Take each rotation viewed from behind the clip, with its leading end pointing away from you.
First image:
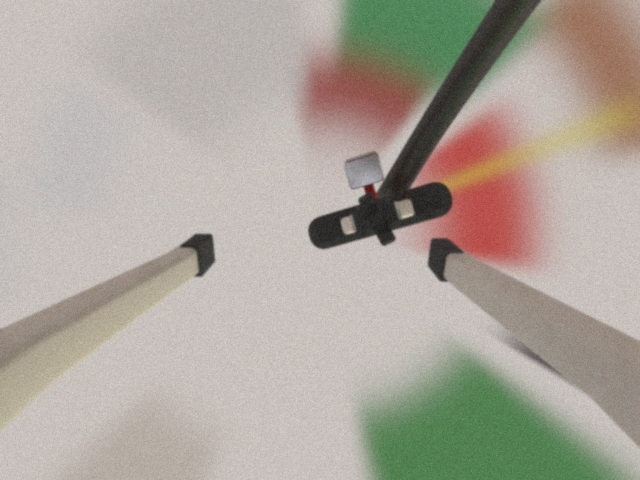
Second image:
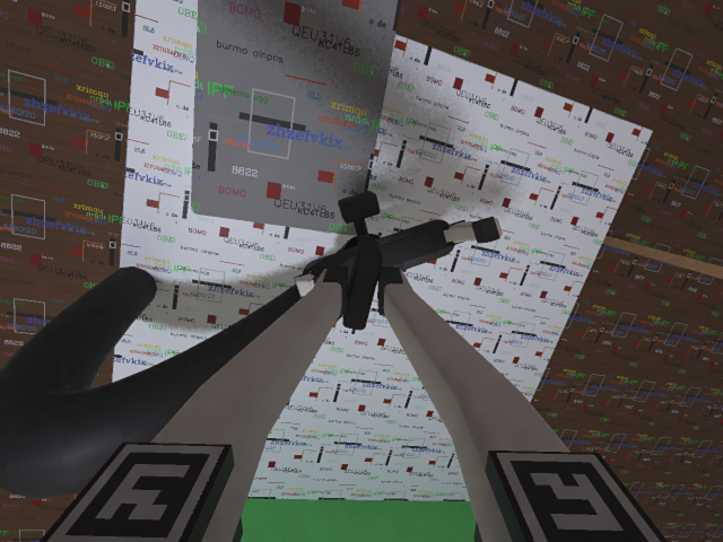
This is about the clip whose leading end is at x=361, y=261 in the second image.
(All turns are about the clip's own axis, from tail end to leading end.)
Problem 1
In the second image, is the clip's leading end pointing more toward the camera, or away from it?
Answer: away
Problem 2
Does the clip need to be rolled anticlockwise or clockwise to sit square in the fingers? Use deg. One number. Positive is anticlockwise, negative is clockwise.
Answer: 12
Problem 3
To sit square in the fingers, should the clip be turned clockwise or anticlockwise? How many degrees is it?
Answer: 12 degrees anticlockwise
